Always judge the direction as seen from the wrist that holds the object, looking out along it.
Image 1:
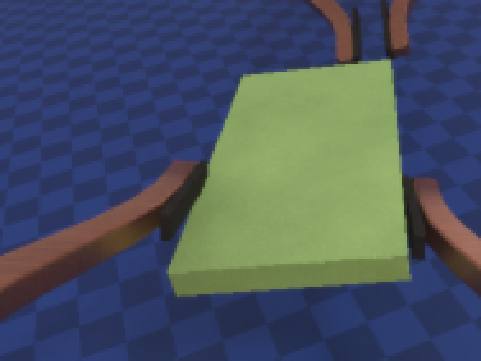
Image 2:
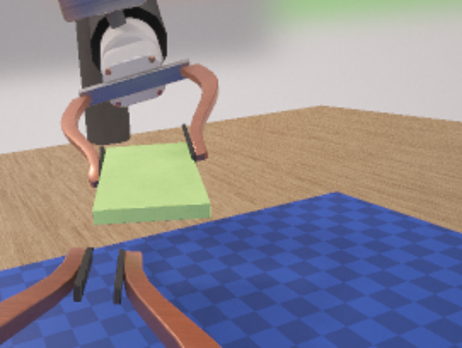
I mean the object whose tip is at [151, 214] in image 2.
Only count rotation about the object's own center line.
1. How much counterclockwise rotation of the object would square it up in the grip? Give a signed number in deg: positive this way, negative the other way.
-11
